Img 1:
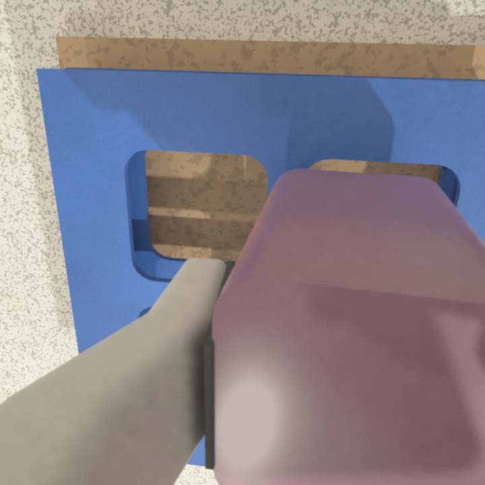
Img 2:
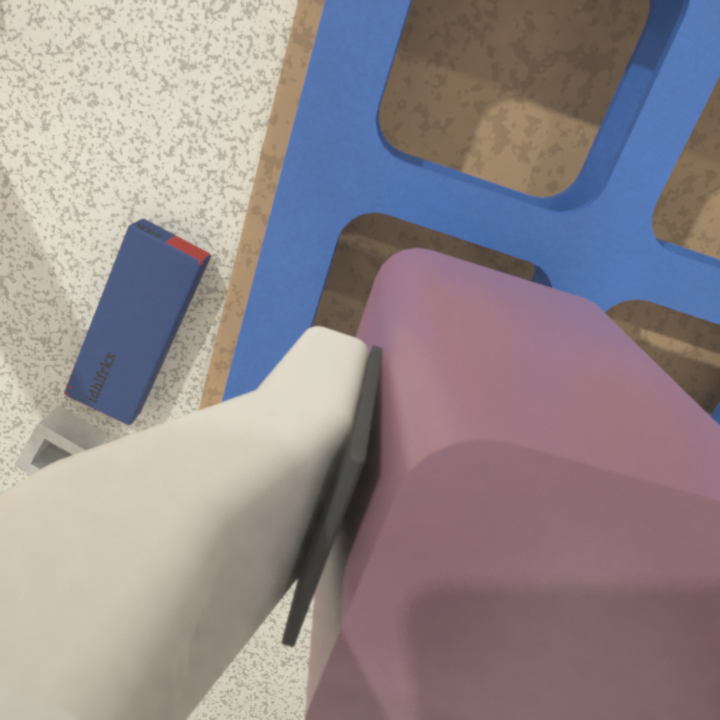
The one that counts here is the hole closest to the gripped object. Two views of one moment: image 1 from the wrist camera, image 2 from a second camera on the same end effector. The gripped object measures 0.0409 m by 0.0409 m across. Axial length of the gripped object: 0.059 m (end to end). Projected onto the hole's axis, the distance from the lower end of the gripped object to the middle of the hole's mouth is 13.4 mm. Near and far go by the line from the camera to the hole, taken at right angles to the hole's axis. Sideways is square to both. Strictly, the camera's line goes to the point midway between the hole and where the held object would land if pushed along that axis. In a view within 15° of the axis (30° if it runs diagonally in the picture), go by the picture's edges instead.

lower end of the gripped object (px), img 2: [462, 382]
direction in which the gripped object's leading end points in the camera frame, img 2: [-0.01, -0.41, 0.91]
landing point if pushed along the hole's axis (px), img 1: [344, 232]
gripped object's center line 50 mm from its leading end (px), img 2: [535, 593]
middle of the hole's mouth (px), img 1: [372, 235]
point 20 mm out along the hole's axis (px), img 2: [423, 384]
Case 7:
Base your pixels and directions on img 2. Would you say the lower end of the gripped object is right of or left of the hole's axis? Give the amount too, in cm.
right, 0.67 cm
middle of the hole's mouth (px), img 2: [419, 339]
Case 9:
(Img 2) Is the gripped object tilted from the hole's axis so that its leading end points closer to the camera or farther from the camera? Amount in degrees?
closer, 2 deg
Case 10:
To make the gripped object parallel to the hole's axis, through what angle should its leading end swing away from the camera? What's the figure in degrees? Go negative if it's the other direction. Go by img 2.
2
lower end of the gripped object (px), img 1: [348, 251]
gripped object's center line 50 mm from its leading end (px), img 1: [356, 382]
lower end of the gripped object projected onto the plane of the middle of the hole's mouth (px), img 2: [456, 352]
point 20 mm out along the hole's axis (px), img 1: [383, 265]
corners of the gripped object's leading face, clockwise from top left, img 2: [389, 237], [621, 310], [523, 502], [317, 447]
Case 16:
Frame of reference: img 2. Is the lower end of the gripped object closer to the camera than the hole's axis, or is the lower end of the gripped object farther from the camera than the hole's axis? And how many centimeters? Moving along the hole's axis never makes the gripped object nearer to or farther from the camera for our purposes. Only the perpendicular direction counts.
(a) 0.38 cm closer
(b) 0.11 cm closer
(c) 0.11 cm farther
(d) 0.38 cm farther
d
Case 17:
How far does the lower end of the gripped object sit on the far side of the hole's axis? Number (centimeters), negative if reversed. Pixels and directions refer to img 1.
-0.32
